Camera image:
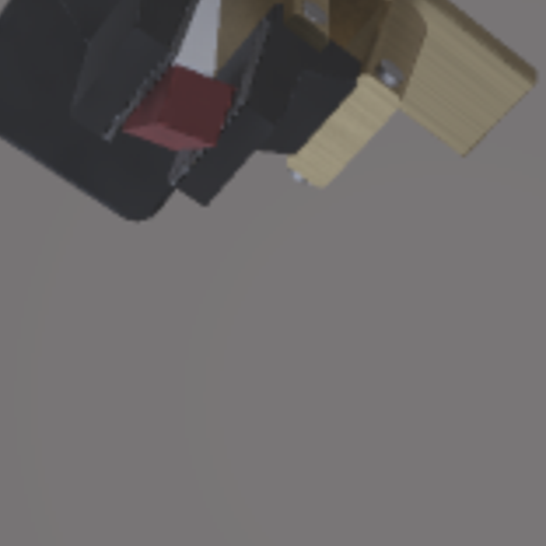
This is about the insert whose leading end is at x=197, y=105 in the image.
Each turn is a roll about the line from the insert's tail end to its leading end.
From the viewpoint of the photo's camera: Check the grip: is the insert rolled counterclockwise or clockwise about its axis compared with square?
Counterclockwise
